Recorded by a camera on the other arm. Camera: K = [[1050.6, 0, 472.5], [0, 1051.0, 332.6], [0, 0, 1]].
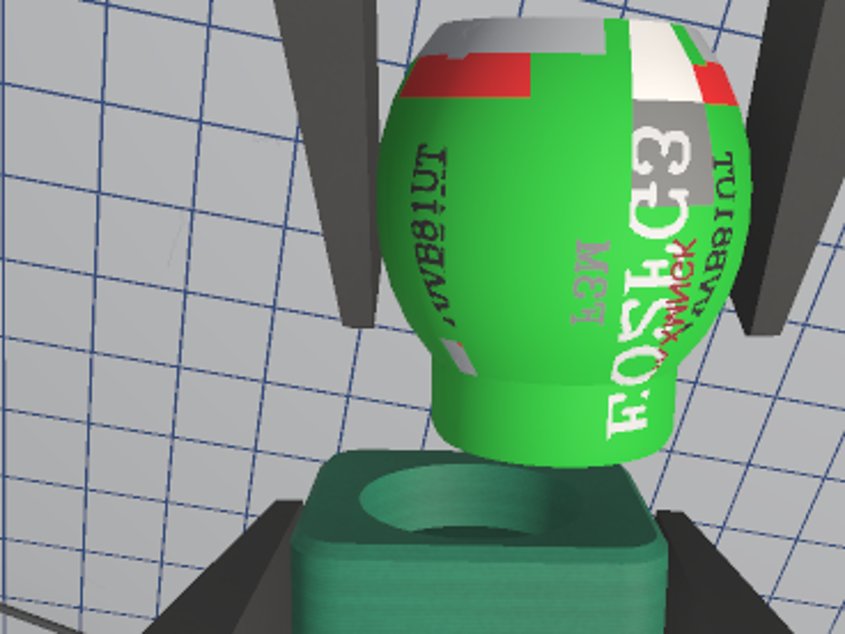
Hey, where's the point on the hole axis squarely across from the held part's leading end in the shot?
(475, 413)
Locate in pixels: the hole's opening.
(473, 497)
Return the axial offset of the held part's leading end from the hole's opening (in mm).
11.4 mm
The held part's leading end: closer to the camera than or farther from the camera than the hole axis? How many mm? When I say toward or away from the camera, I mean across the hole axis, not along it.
Closer, 7.0 mm
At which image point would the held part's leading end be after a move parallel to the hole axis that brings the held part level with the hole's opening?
(547, 518)
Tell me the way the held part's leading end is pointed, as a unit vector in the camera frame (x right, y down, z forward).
[-0.03, 0.98, 0.20]
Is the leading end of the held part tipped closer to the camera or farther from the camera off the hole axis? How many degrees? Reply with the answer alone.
Farther, 1°
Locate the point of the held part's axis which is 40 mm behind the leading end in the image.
(564, 99)
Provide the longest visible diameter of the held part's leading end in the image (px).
228 px
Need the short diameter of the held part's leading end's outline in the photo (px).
65 px
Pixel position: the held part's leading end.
(550, 430)
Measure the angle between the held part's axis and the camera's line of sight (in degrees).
74°
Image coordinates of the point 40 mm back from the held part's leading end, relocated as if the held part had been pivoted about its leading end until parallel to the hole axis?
(563, 99)
